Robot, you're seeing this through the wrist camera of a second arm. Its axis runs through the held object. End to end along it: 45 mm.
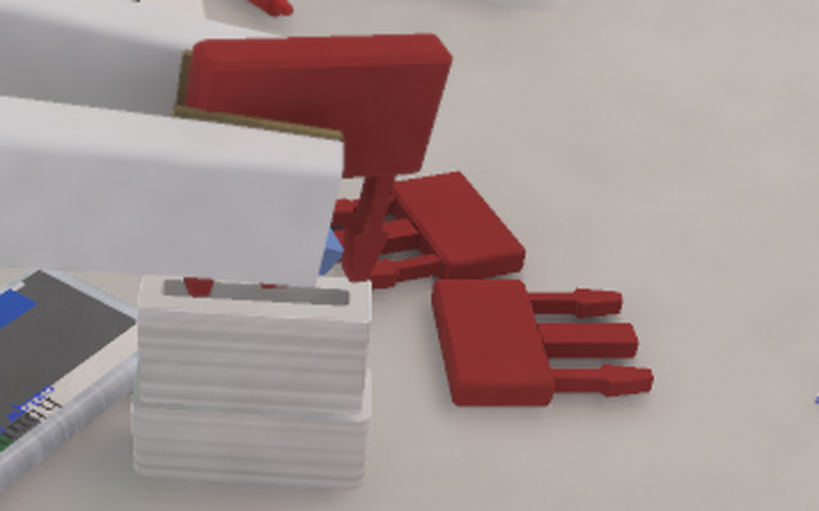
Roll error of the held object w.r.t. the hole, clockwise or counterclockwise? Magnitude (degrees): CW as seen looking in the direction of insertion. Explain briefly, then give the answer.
Across its leading end, its midline runs from [186, 288] to [364, 272]
Matched to the hole, that would run from [183, 264] to [370, 295]
So it's rolled about 22° counterclockwise
=> Counterclockwise, 22°
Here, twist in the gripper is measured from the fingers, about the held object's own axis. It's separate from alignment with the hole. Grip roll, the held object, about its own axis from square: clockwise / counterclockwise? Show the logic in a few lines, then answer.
Across its leading end, its midline runs from [186, 288] to [364, 272]
Square in the fingers, that would run from [183, 266] to [370, 294]
So it's rolled about 21° counterclockwise
=> Counterclockwise
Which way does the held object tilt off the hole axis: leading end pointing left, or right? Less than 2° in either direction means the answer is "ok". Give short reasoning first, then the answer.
Leading end at [277, 280]
30 mm back along its center line: [308, 133]
If it were straight, that would be at [283, 125]
The difference has a component of 25.3 px right
At about 6.42 px/mm, that's 25.3 / 6.42 = 3.9 mm
Its tail end leans asin(3.9 / 30) = 7° that way, so its leading end points left
=> Left
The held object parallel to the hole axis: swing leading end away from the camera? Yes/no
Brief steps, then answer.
If it were straight, the held object would be seen about 53° from end-on
It's seen about 51° from end-on
Its tail end leans 53 - 51 = 2° toward the camera, so its leading end points away from the camera
=> No
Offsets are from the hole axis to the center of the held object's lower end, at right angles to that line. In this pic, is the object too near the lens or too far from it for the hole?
Too near
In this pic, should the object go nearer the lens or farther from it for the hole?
Farther
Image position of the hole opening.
[255, 292]
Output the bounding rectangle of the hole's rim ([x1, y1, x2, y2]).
[160, 279, 349, 306]
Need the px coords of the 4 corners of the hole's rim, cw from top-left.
[163, 279], [349, 289], [349, 306], [160, 295]
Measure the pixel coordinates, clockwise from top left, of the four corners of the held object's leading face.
[182, 279], [359, 263], [368, 281], [190, 297]
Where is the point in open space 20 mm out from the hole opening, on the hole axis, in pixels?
[257, 206]
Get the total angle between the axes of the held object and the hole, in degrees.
8°
